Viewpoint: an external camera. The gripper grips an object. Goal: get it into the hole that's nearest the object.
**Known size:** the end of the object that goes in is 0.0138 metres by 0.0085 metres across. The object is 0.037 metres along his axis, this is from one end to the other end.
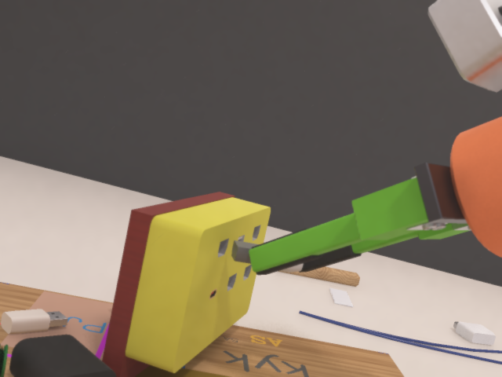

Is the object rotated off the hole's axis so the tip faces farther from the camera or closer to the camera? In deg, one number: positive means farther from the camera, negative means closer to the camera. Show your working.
If it were straight, the object would be seen about 74° from end-on
It's seen about 102° from end-on
Its tail end leans 102 - 74 = 28° farther from the camera, so its tip points closer to the camera
Final answer: -28
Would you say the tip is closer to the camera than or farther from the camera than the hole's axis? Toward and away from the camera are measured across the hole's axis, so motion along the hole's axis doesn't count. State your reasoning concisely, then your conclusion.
Tip at (234, 250), hole at (223, 248)
Gap along the axis ≈ 7.4 mm
Pushed straight in, it lands at (221, 247)
Its miss has a component of 1.6 px closer to the camera
Scale that way ≈ 0.53 px/mm
Offset = 1.6 / 0.53 = 3.0 mm
Final answer: Closer
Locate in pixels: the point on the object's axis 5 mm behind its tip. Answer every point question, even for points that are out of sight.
(243, 252)
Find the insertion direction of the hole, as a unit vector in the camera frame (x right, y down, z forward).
[-0.93, -0.24, 0.26]
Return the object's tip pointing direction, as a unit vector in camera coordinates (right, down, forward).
[-0.96, -0.18, -0.22]
